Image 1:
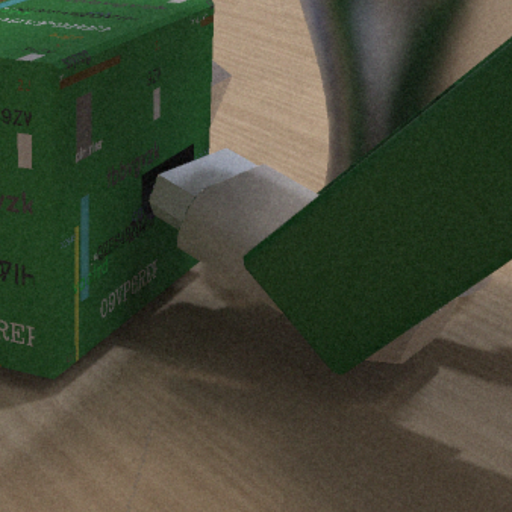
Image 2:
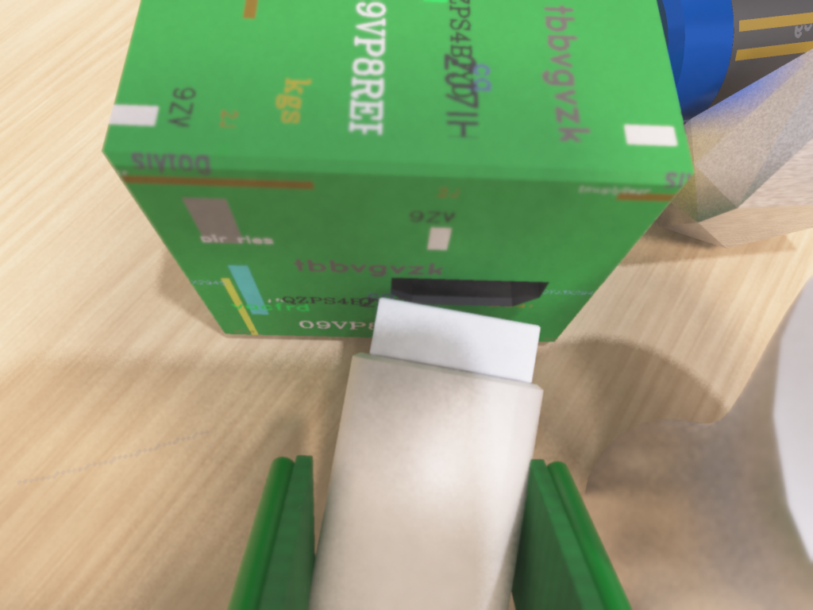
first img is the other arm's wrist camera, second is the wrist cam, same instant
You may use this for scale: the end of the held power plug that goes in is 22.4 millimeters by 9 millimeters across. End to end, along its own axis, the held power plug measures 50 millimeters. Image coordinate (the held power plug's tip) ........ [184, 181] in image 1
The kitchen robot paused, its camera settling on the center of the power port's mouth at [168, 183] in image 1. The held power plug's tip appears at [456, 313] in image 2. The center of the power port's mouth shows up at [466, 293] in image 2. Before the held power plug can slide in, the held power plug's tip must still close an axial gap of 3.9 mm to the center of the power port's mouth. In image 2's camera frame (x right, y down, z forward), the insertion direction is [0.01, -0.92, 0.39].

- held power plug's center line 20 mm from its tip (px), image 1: [277, 238]
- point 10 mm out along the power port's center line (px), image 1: [220, 191]
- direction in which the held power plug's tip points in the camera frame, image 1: [-0.74, -0.50, 0.46]
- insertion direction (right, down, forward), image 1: [-0.87, -0.16, 0.47]
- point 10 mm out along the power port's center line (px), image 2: [468, 356]
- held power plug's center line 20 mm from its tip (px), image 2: [433, 451]
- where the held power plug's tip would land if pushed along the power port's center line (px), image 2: [456, 289]
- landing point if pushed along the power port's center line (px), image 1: [164, 178]
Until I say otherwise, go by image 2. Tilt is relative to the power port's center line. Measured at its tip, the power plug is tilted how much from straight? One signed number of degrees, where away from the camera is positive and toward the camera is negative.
-18°
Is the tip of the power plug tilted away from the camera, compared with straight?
No
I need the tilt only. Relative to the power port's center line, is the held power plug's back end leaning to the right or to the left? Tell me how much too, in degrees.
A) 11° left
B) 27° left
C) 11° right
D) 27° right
A
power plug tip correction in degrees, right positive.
-11
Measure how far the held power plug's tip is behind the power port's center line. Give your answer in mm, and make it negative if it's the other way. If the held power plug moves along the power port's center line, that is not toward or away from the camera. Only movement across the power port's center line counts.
-1.6
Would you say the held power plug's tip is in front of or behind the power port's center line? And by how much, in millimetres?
in front, 1.6 mm
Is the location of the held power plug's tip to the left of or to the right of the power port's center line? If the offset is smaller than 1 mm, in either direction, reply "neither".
left
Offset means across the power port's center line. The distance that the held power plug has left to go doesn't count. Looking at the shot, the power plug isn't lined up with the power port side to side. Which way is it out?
Left
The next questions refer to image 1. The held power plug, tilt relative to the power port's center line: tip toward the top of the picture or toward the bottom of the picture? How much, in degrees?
up, 21°
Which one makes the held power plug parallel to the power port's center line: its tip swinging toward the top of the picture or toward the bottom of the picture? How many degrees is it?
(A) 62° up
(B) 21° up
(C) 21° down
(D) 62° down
C
